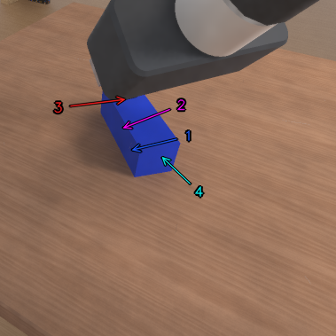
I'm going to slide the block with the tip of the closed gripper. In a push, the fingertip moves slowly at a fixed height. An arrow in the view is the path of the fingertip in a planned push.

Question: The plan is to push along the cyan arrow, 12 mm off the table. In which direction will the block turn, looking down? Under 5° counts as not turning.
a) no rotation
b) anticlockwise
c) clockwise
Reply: a
